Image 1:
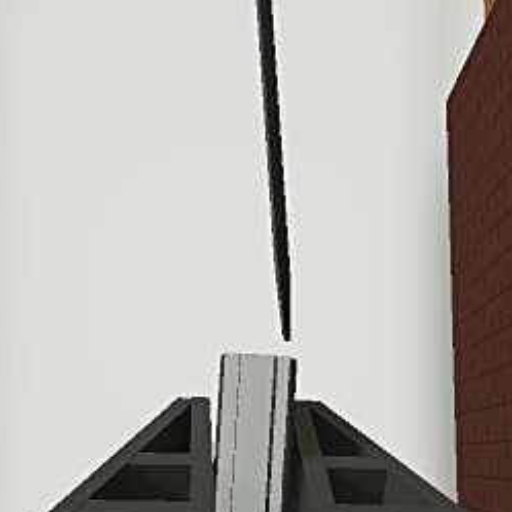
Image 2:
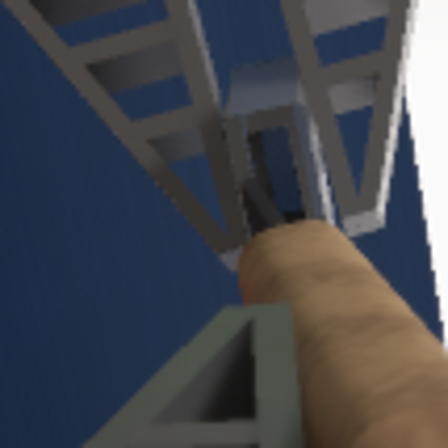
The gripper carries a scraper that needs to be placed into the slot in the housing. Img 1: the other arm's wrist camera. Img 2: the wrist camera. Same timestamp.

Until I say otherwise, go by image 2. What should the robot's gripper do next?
Tilt the scraper's rear end 6° left and 6° down in the image, pivoting on its leading end. Move the scraper 3 mm right and 2 mm up in the image. Then push it straight in.
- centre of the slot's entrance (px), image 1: [258, 355]
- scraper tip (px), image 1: [286, 339]
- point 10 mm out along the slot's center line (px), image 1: [263, 270]
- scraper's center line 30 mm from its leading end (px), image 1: [269, 86]
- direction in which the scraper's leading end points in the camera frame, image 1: [0.07, 1.00, 0.03]
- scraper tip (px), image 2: [252, 228]
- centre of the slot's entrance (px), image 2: [281, 201]
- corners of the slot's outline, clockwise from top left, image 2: [245, 133], [286, 125], [316, 269], [276, 277]
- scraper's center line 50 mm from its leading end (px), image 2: [314, 330]
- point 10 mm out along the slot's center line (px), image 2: [280, 226]
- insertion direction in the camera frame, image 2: [-0.02, -0.17, 0.98]
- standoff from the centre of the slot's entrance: 2 mm
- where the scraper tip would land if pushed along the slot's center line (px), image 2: [252, 222]
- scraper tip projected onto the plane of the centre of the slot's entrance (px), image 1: [285, 356]
